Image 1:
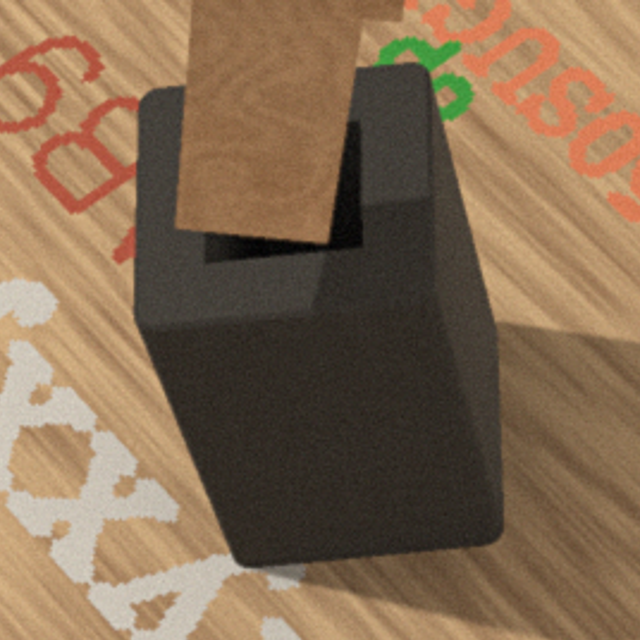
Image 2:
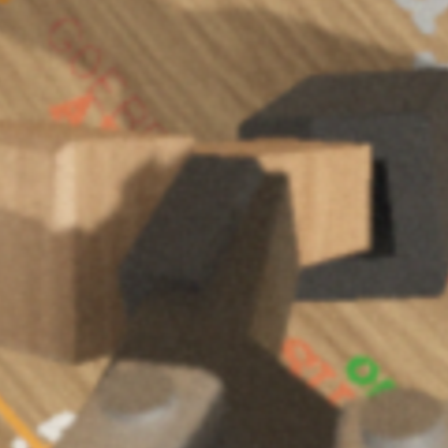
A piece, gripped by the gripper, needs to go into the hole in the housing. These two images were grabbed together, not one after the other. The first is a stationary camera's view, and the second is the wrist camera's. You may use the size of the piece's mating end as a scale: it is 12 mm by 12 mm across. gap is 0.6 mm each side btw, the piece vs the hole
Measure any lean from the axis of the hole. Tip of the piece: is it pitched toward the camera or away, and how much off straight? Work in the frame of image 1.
Away, 14°
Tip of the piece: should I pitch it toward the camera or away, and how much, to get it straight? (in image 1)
Toward, 14°
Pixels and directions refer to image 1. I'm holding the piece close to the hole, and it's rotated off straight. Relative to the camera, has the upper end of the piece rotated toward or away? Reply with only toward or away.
toward
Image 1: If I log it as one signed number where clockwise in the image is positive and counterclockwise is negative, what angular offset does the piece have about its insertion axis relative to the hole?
4°
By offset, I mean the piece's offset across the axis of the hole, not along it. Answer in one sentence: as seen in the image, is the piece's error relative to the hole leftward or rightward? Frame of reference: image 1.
Its error is leftward.
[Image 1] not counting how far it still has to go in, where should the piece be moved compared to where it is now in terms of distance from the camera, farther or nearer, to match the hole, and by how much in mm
farther, 5 mm
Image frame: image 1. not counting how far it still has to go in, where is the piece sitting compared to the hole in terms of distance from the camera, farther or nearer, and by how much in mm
nearer, 5 mm
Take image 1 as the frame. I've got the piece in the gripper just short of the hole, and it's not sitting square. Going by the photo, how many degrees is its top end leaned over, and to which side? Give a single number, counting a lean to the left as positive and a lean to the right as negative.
-11°
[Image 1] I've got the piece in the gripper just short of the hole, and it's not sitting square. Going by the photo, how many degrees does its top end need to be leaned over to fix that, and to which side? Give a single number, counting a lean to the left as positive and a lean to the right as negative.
11°
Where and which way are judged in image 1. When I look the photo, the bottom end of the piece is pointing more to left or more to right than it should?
left
